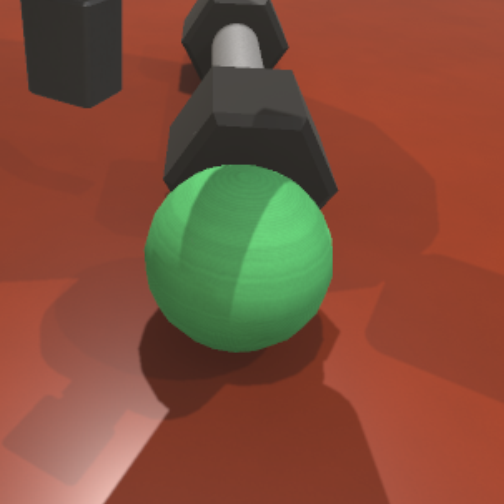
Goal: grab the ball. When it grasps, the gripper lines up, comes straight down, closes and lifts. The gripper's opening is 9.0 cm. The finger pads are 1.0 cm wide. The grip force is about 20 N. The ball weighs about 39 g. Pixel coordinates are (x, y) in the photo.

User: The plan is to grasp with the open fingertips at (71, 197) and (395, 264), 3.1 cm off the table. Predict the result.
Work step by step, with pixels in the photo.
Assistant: Way in: clear.
The fingers overlap it by 1.9 cm from their tips.
Width at the pads: 4.8 cm
Once gripped, the pads press on it about 10° from head-on.
Weight: about 39 g
Center of mass: (236, 257), 0.4 cm horizontally from the middle of where it's gripped
The pads can hold that.
Answer: It's held firmly, and lifts cleanly.
